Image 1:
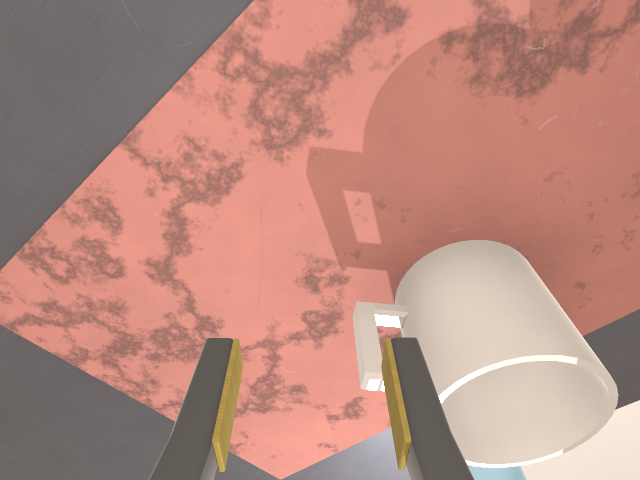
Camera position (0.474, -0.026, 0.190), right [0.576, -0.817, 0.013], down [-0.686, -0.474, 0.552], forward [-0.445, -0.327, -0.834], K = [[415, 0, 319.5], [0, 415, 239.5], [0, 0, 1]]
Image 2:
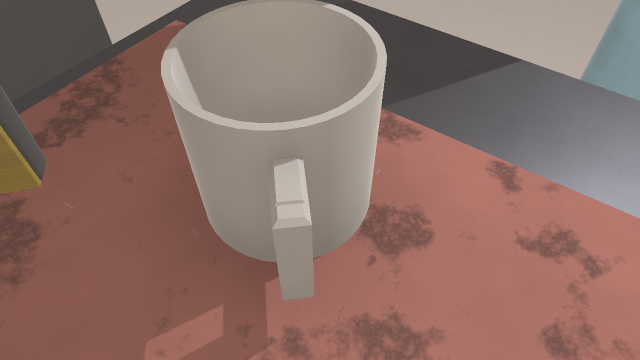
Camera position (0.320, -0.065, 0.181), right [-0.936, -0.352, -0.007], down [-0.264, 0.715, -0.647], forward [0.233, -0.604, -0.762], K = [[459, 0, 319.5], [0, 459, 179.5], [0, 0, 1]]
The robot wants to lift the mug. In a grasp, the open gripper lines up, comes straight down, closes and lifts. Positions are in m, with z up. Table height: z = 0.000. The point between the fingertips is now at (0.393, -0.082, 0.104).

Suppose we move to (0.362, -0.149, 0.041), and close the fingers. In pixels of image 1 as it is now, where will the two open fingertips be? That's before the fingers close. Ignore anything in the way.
(344, 341) and (427, 341)

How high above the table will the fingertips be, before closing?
0.041 m

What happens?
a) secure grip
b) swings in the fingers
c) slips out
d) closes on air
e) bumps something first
a
